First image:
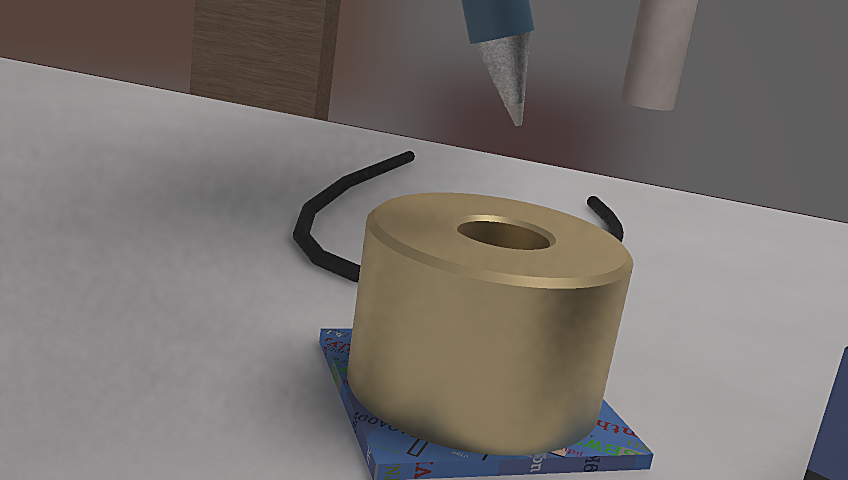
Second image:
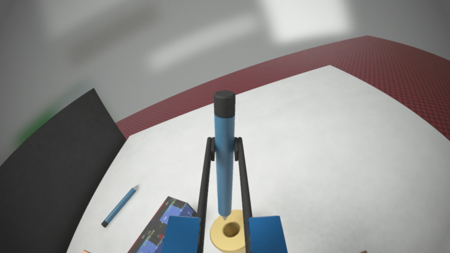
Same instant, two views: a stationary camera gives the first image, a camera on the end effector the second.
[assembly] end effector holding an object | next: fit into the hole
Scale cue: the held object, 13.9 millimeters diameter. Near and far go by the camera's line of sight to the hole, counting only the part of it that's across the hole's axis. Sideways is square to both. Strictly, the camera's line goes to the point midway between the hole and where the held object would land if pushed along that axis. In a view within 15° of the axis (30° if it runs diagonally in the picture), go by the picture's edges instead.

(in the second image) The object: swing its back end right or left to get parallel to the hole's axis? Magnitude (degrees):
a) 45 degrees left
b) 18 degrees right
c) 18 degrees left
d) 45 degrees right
c
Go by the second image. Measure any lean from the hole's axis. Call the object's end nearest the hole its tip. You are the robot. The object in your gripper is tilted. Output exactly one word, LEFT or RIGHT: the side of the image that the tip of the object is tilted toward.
LEFT
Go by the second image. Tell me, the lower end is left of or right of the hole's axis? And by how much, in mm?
Right, 1 mm
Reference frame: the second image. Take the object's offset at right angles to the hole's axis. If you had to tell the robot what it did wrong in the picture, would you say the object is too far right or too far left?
I'd say it's too far right.
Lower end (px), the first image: x=518, y=125
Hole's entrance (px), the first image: x=504, y=231
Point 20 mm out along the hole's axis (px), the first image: x=519, y=145
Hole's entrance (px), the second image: x=231, y=229
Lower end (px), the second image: x=224, y=220
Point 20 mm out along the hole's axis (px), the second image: x=225, y=222
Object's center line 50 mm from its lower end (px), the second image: x=224, y=193
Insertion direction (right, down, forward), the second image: [0.35, 0.80, 0.49]
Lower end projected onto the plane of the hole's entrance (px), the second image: x=231, y=228
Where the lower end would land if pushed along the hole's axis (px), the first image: x=499, y=231
